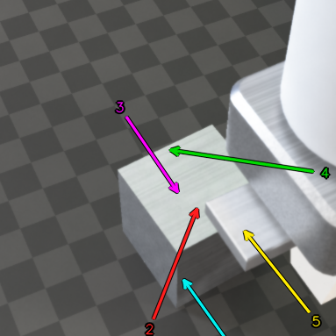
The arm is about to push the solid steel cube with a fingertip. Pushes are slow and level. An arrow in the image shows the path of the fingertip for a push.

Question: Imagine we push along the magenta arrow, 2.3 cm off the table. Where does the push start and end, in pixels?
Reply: From (126, 117) to (177, 191)

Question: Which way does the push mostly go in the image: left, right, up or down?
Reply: down

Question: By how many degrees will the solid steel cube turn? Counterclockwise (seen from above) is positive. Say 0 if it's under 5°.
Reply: 0
